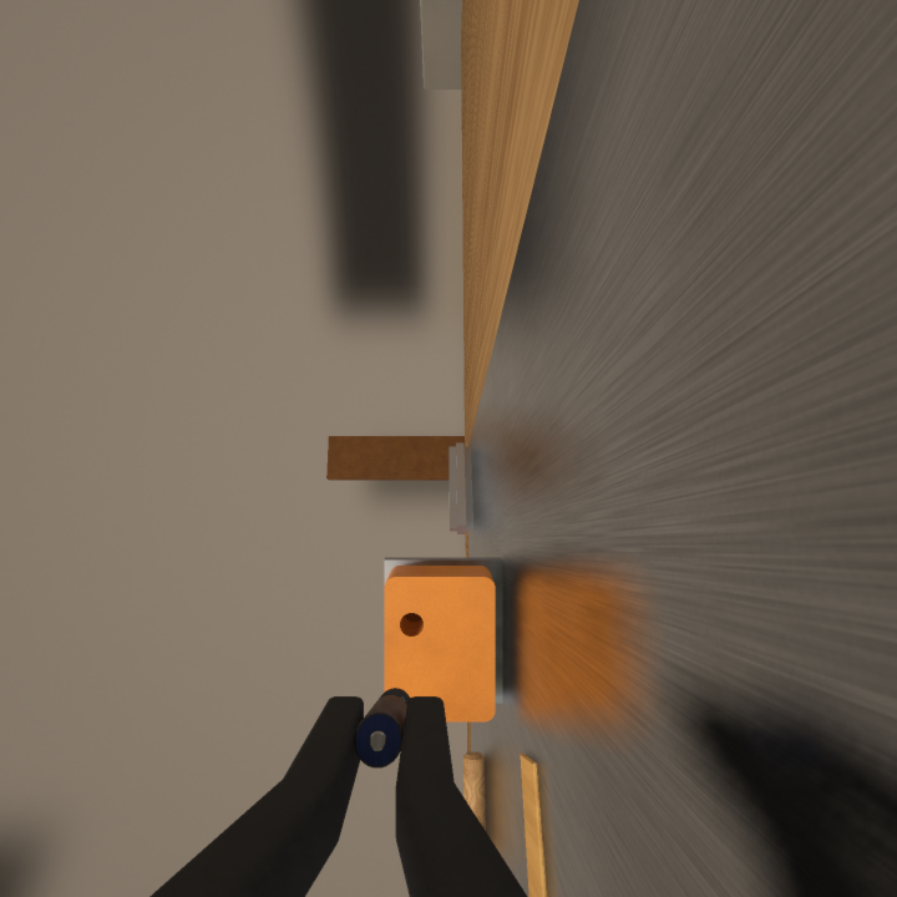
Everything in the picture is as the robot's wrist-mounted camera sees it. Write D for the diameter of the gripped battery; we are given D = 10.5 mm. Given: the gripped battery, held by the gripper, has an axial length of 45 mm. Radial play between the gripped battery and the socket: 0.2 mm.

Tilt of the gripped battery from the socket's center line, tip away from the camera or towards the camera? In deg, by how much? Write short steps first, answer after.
If it were straight, the gripped battery would be seen about 29° from end-on
It's seen about 9° from end-on
Its tail end leans 29 - 9 = 20° towards the camera, so its tip points away from the camera
Answer: away, 20°
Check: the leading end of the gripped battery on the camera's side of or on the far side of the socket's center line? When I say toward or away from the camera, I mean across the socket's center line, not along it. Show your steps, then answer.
Tip at (394,707), socket at (411,624)
Gap along the axis ≈ 74.8 mm
Pushed straight in, it lands at (411,617)
Its miss has a component of 7.1 px towards the camera
Scale that way ≈ 2.18 px/mm
Offset = 7.1 / 2.18 = 3.3 mm
Answer: camera's side
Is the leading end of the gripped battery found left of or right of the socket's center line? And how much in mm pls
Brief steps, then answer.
Tip at (394,707), socket at (411,624)
Gap along the axis ≈ 74.8 mm
Pushed straight in, it lands at (411,617)
Its miss has a component of 1.4 px left
Scale that way ≈ 2.18 px/mm
Offset = 1.4 / 2.18 = 0.6 mm
Answer: left, 0.6 mm
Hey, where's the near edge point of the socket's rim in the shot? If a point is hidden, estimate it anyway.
(413,613)
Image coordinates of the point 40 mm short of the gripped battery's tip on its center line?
(380,735)
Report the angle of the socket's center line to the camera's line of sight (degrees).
21°
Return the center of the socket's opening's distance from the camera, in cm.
23.3 cm
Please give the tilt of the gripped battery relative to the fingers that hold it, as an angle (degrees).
21°
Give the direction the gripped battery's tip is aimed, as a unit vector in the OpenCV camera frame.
[-0.02, 0.35, 0.94]
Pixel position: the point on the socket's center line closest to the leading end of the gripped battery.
(395,718)
